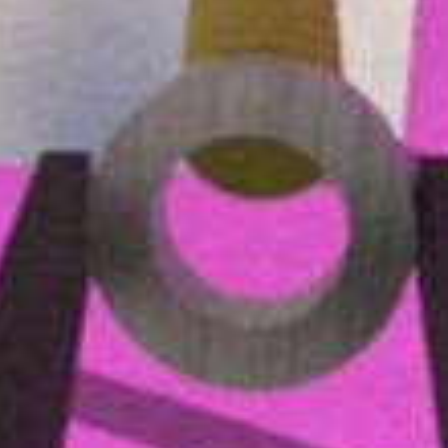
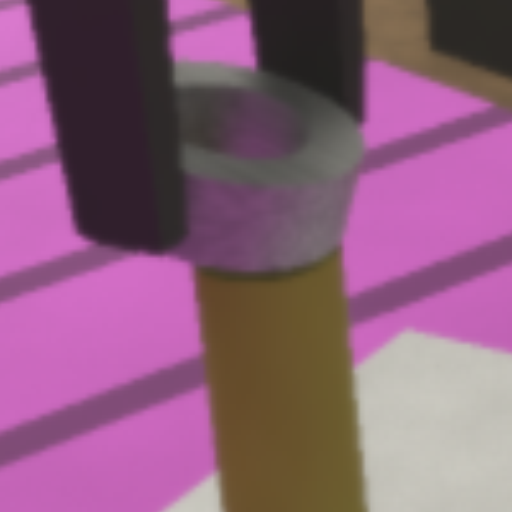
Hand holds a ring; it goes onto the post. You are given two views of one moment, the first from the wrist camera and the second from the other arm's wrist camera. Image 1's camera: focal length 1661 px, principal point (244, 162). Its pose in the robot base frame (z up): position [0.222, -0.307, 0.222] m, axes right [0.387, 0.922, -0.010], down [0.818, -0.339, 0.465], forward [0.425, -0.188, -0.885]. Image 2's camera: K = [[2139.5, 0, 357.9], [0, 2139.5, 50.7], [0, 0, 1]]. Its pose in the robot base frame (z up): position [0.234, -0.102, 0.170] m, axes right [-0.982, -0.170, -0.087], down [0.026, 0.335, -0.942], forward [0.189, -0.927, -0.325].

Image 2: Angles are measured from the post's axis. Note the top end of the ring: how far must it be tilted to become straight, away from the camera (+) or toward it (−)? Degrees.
6°

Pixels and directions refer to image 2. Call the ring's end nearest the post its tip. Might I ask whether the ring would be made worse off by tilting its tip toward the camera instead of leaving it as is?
No

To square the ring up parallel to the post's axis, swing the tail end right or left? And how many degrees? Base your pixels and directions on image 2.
17° left

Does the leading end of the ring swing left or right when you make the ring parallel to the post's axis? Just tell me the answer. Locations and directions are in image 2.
Right

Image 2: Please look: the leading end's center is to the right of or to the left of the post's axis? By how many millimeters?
5.6 mm left

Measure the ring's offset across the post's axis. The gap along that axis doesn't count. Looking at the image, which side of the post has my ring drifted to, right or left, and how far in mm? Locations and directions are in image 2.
Left, 5.6 mm

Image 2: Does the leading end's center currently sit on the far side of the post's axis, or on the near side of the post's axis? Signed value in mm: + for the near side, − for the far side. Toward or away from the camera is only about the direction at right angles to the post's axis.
-4.8

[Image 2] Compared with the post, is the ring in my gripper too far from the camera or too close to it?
It's too far from the camera.
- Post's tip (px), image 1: (262, 125)
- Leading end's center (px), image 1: (259, 207)
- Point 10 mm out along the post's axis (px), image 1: (262, 168)
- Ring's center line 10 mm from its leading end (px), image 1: (250, 229)
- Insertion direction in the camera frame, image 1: [0.01, -0.47, 0.89]
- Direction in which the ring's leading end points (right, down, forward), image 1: [0.10, -0.19, 0.98]
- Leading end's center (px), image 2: (215, 202)
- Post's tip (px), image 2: (266, 249)
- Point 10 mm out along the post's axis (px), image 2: (257, 175)
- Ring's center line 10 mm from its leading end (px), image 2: (229, 132)
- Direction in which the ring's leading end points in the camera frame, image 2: [-0.21, 0.90, 0.39]
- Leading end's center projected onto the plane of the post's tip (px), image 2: (219, 239)
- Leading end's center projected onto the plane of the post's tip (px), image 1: (259, 185)

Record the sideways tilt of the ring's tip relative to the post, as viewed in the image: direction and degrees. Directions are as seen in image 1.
Right, 5°

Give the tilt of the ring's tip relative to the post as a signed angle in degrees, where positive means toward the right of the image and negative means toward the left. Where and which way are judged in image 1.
+5°

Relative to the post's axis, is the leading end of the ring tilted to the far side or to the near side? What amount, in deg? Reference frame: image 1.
17° to the far side

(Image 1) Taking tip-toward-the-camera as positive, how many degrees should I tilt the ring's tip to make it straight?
17 degrees
